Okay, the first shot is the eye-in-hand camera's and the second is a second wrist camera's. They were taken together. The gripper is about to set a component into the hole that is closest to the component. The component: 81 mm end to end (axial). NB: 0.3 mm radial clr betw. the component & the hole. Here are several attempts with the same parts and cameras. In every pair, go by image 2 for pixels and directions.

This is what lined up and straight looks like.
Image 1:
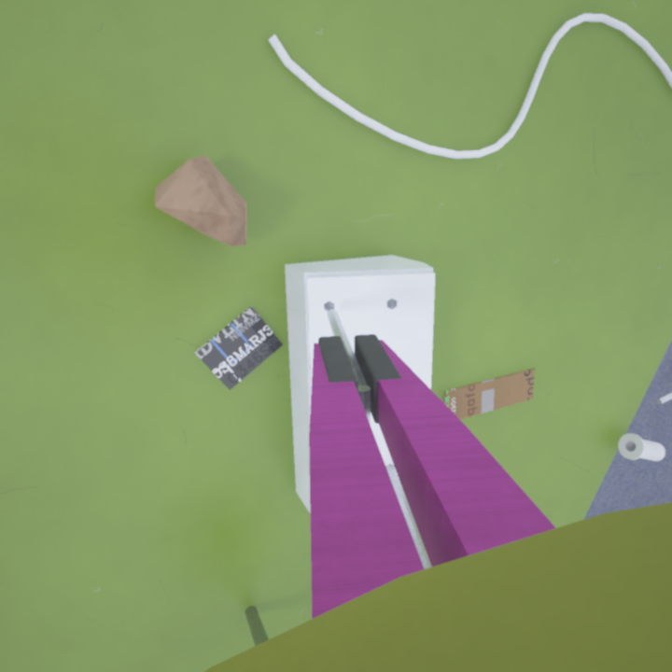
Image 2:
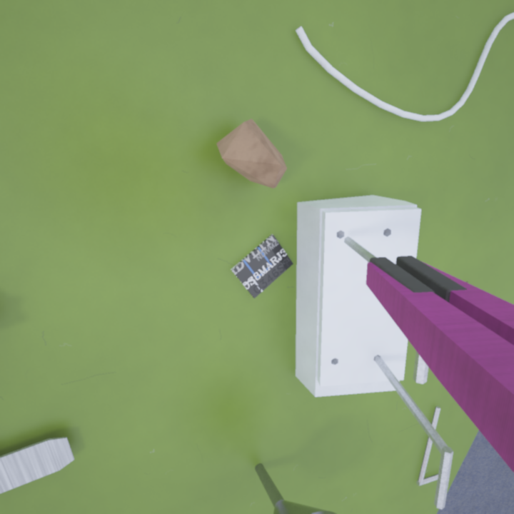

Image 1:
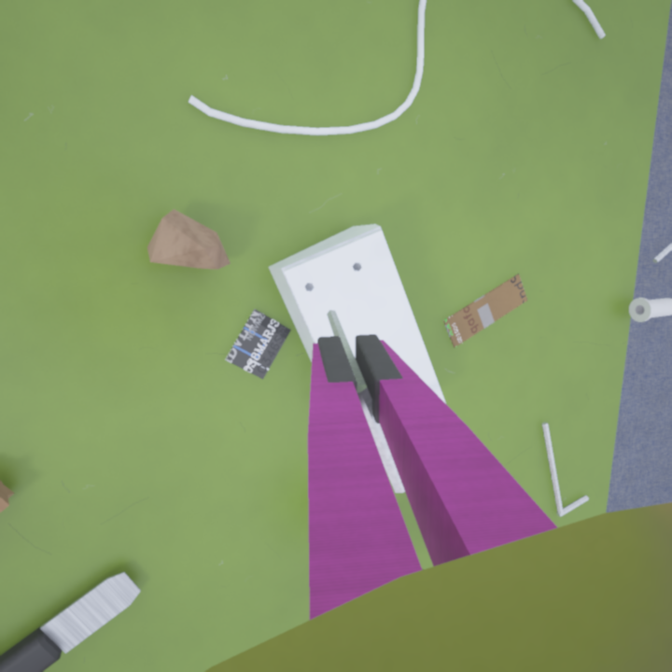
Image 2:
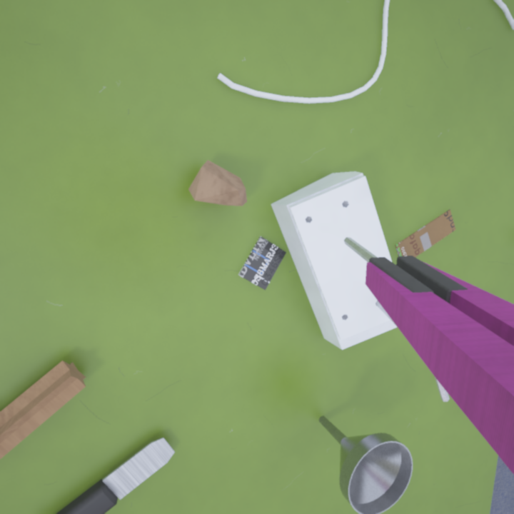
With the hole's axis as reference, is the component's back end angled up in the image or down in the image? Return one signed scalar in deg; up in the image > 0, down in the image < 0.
0
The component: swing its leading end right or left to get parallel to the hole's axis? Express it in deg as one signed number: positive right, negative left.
0
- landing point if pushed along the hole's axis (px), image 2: [317, 217]
